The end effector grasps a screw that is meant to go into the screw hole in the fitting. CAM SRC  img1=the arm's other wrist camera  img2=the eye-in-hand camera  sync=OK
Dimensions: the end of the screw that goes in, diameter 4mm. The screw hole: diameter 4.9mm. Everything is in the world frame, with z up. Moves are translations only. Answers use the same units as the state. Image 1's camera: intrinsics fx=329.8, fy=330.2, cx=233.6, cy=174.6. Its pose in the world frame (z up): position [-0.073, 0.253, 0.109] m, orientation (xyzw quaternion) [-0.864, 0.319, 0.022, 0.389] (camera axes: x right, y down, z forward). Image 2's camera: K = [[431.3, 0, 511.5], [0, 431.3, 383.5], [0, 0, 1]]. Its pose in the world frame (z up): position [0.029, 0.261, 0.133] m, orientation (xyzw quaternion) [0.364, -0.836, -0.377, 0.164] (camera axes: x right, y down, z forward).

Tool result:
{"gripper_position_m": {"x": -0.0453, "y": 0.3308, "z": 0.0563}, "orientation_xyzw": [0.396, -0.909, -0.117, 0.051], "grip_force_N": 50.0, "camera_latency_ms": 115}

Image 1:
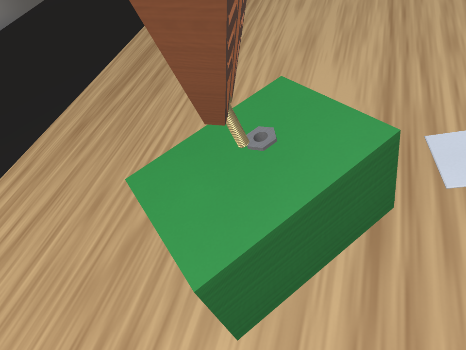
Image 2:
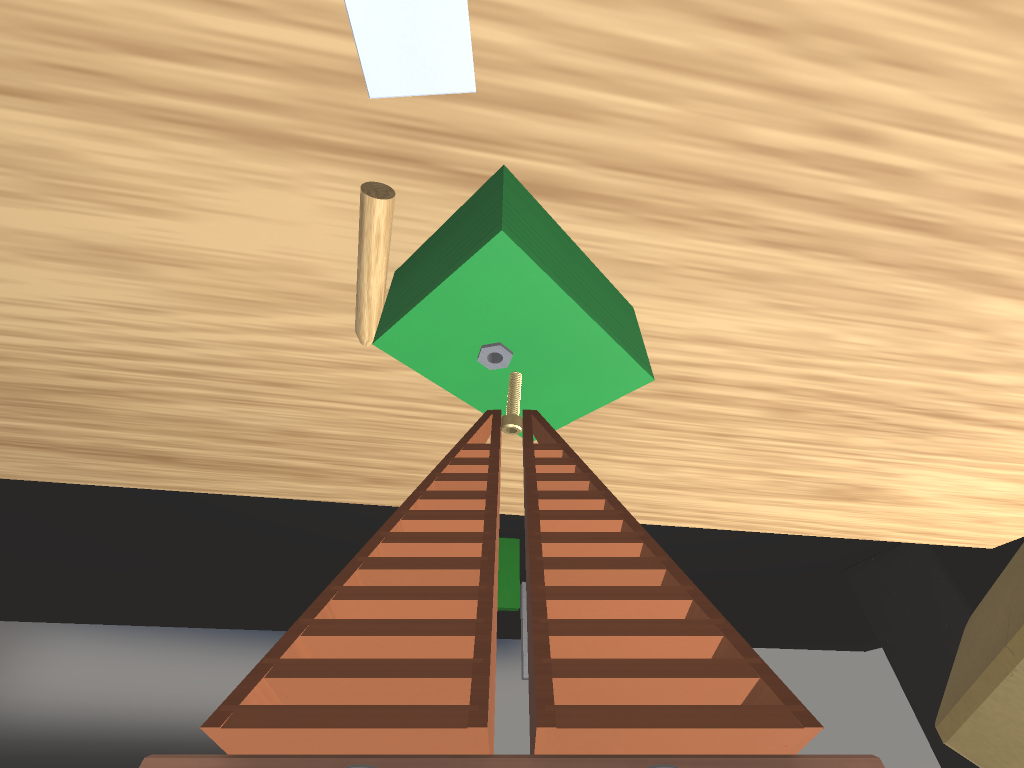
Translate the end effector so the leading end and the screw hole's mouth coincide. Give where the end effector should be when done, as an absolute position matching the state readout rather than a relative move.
{"x": -0.0380, "y": 0.3329, "z": 0.0528}
